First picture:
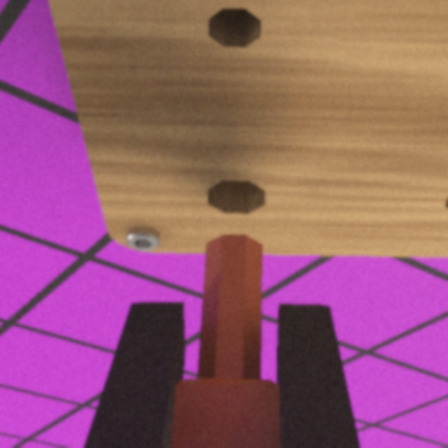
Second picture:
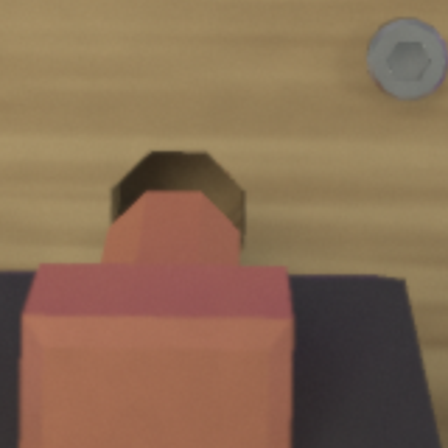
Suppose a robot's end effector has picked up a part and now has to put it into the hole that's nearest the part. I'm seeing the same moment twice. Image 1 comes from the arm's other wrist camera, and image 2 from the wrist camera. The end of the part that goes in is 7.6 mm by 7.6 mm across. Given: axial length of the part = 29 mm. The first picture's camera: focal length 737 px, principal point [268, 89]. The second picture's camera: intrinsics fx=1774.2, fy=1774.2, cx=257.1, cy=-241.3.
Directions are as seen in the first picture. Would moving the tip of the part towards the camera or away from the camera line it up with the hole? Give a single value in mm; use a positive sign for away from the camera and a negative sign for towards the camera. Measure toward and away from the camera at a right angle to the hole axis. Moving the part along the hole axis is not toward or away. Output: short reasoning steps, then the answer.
The first picture: tip at [234, 248], hole at [236, 198]
The second picture: tip at [173, 255], hole at [177, 218]
Let g be the gap along the axis, d the offset away from the first picture's camera, and s the offset to the right in the first picture
s ≈ 0.0 mm
In the first picture it looks 6.7 mm out along the axis: 0.83 g + 0.56 d = 6.7
In the second picture it looks 2.1 mm out along the axis: 0.27 g - 0.96 d + 0.05 s = 2.1
Solving: g = 8.0 mm, d = 0.1 mm
=> -0.1
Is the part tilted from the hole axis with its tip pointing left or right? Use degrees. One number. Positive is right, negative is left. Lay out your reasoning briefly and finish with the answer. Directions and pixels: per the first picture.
Tip at [234, 248]
20 mm back along its center line: [228, 398]
If it were straight, that would be at [228, 398]
The difference has a component of 0.2 px left
At about 8.49 px/mm, that's 0.2 / 8.49 = 0.0 mm
Its rear end leans asin(0.0 / 20) = 0° that way
=> 0
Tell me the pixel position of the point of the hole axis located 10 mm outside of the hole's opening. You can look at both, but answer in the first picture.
[233, 260]
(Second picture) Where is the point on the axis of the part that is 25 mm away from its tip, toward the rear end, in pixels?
[157, 424]
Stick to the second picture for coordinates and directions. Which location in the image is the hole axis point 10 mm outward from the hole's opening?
[172, 267]
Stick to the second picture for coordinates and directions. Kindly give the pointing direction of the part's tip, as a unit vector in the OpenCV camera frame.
[-0.02, -0.02, 1.00]
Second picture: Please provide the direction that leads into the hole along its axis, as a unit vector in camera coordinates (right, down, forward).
[-0.02, -0.02, 1.00]
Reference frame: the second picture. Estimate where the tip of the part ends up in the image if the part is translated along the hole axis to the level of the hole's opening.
[176, 216]
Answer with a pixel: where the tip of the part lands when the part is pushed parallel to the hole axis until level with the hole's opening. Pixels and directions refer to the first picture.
[236, 198]
